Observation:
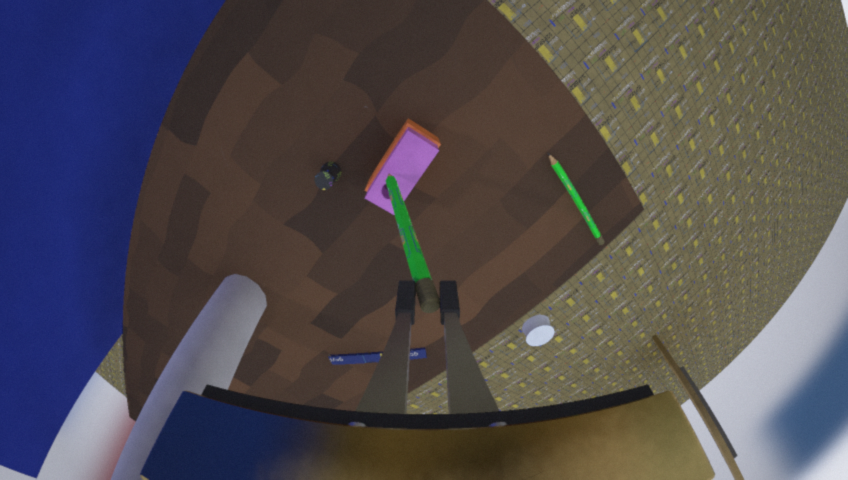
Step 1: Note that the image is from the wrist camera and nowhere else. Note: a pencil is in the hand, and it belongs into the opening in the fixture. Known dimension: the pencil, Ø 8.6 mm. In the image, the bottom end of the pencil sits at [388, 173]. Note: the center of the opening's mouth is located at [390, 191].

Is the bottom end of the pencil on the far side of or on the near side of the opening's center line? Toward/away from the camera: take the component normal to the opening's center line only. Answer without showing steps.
near side
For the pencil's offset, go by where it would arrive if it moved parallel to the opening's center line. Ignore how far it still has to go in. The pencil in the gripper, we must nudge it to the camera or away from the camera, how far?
Away from the camera, 16.1 mm.
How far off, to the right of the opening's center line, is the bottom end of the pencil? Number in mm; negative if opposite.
-4.2
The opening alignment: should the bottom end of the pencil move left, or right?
right
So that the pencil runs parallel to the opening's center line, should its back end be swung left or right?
left
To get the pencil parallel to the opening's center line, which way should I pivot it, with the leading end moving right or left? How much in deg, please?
right, 11.1°
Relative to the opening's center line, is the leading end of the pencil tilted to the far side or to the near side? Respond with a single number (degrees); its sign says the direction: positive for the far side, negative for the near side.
-2.0
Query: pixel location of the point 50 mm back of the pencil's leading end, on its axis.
[397, 200]
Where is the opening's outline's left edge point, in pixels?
[381, 189]
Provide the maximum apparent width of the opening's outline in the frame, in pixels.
18 px
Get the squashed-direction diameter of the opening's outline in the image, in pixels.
16 px
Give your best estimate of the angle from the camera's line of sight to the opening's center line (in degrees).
20.7°
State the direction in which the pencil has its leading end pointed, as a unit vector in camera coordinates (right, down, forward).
[-0.22, -0.52, 0.82]
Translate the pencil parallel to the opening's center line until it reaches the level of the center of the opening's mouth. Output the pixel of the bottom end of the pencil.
[389, 172]
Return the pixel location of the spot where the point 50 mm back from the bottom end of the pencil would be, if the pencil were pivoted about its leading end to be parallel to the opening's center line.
[383, 195]
